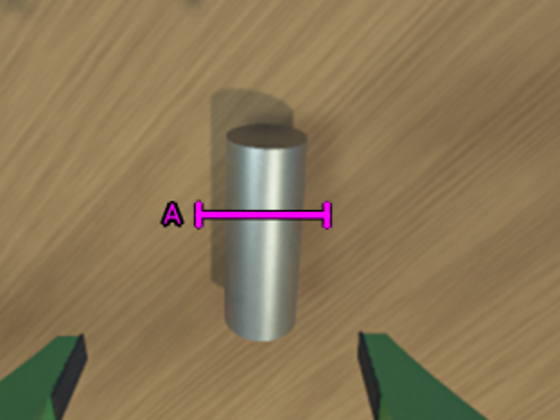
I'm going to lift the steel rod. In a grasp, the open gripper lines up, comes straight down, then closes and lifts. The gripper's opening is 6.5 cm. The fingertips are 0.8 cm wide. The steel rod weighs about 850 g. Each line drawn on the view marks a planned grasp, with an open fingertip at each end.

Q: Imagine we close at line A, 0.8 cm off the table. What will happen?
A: It's held firmly, and lifts cleanly.
